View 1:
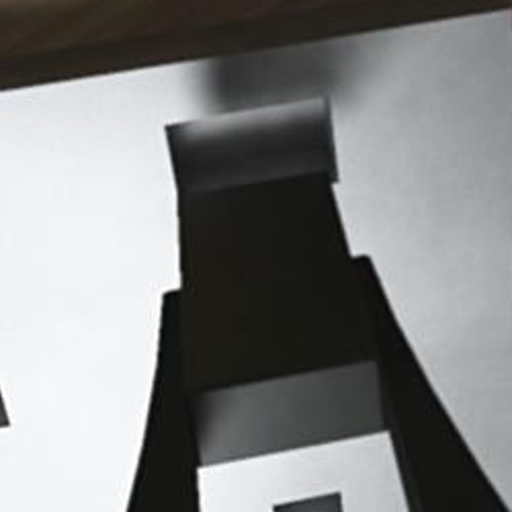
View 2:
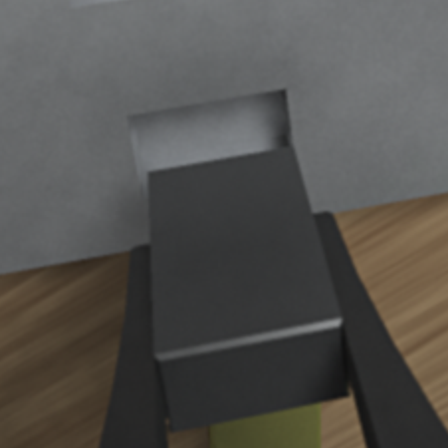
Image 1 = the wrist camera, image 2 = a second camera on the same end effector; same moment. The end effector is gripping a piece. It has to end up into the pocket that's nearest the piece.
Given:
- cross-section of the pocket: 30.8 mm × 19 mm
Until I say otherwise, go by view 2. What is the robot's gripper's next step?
It's lined up and straight, so slide it straight in.
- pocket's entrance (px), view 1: [253, 154]
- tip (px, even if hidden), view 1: [257, 214]
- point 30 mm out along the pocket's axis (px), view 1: [270, 256]
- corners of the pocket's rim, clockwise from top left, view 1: [163, 124], [329, 96], [339, 182], [179, 211]
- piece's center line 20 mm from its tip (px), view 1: [269, 293]
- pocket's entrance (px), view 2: [213, 144]
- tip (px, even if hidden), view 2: [226, 190]
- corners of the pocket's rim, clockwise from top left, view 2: [126, 116], [286, 88], [296, 170], [142, 198]
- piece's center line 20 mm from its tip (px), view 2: [237, 264]
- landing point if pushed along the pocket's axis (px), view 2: [217, 137]
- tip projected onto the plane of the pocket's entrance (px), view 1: [249, 161]
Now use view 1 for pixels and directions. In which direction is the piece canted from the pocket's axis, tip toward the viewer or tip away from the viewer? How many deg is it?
toward, 1°
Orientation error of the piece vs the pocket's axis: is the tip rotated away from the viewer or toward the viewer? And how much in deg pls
toward, 1°
